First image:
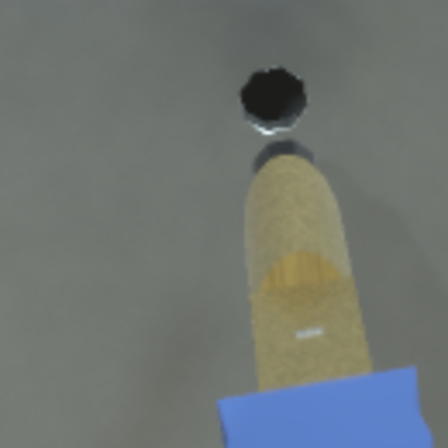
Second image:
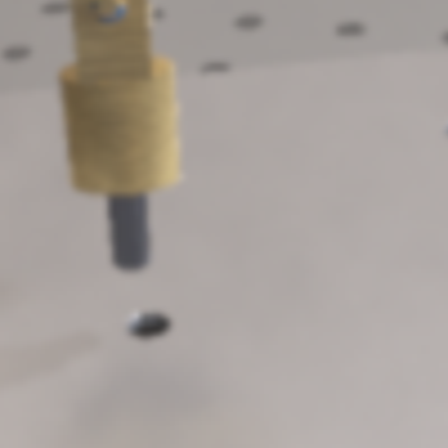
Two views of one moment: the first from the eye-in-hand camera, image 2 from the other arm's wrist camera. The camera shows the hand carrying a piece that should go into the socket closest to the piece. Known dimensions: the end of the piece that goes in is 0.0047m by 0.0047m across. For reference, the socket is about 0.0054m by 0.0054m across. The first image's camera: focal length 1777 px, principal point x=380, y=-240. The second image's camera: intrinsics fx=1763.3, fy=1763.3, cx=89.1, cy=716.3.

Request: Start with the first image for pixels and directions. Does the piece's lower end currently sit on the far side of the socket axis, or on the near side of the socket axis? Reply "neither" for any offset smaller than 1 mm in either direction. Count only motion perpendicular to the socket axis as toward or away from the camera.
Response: far side
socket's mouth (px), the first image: x=273, y=100
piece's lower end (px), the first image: x=283, y=166
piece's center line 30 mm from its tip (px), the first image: x=316, y=390
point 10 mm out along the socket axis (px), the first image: x=280, y=155
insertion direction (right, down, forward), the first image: [-0.11, -0.24, 0.96]
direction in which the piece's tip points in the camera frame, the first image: [-0.12, -0.24, 0.96]
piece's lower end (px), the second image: x=132, y=261
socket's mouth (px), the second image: x=148, y=324
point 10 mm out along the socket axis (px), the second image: x=143, y=254
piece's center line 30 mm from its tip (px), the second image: x=111, y=21
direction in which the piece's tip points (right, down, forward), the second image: [0.09, 0.70, 0.71]
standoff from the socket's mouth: 9.3 mm
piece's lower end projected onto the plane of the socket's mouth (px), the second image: x=137, y=326
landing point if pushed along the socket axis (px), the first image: x=276, y=115
